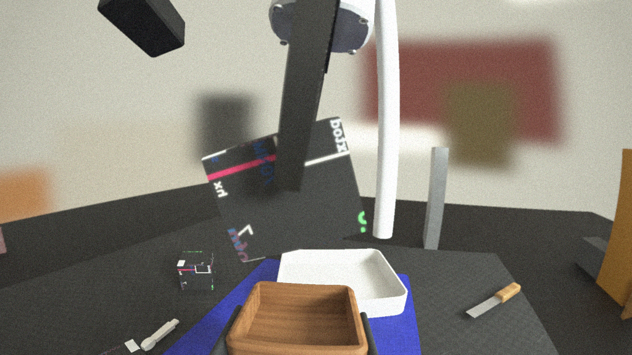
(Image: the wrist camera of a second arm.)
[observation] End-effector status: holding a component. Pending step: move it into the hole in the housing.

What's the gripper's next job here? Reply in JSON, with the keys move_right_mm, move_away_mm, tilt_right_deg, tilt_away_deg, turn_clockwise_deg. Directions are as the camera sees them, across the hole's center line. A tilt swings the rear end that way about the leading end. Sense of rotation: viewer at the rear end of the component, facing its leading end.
{"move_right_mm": -1.3, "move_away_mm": -5.0, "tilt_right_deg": 18, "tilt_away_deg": 9, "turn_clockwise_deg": 2}
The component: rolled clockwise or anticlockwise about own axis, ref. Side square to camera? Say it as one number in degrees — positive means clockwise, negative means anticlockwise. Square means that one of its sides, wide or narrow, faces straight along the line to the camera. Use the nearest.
8
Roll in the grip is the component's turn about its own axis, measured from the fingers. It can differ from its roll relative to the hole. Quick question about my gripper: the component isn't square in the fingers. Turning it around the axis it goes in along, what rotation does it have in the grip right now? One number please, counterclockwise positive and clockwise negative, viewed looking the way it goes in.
-4°
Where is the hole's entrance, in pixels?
(299, 310)
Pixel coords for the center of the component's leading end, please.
(304, 223)
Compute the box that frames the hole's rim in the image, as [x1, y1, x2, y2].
[232, 282, 359, 345]
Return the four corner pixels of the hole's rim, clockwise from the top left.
(259, 282), (347, 287), (359, 345), (232, 336)
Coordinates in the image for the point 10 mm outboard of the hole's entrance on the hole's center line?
(299, 295)
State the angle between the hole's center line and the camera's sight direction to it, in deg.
56
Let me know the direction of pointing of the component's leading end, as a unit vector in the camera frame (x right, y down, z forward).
[0.27, 0.94, 0.22]
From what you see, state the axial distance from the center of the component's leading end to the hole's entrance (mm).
48.6
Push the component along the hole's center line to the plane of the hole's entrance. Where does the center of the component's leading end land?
(302, 305)
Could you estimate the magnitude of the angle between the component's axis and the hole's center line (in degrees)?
20
